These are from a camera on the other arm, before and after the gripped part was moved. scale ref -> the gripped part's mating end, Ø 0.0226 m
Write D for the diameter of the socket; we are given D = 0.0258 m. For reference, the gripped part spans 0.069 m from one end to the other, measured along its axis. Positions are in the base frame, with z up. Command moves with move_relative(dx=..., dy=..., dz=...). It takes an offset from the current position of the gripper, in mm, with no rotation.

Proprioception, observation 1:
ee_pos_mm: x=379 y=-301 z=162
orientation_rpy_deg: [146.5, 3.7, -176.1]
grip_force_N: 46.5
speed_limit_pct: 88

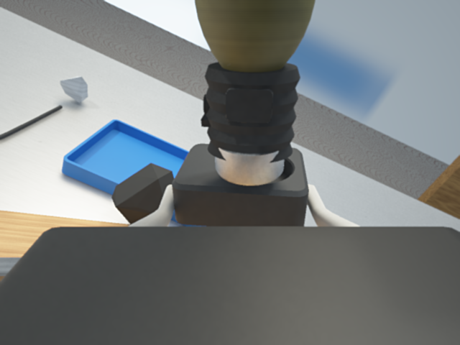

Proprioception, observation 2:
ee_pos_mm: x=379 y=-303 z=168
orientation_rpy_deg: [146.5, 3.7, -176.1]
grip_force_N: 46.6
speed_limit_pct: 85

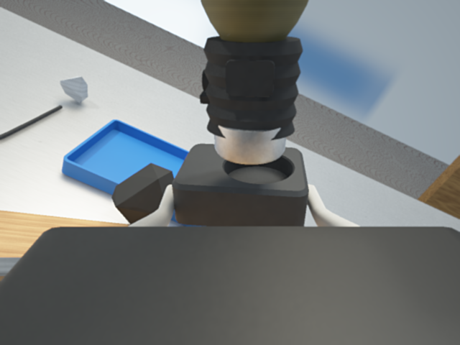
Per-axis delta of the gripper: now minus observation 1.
x=0 y=-2 z=6
